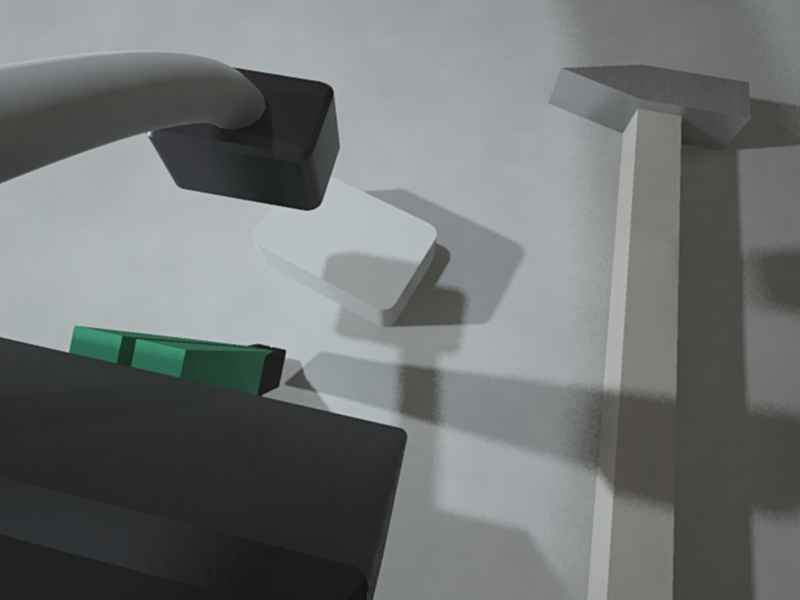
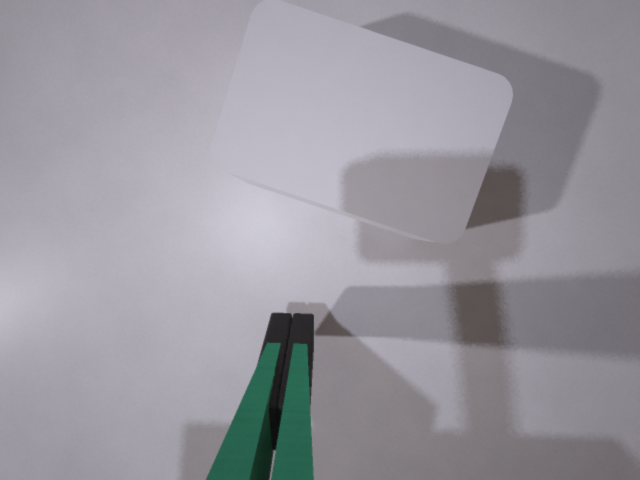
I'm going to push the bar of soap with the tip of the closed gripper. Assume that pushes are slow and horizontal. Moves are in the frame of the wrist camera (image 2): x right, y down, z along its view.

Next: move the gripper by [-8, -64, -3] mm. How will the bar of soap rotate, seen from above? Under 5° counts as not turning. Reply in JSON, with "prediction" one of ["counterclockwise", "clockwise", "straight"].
{"prediction": "clockwise"}

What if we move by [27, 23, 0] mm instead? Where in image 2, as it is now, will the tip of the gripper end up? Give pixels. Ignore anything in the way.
[369, 399]

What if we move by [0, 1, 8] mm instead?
[295, 326]

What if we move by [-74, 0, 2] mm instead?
[86, 330]
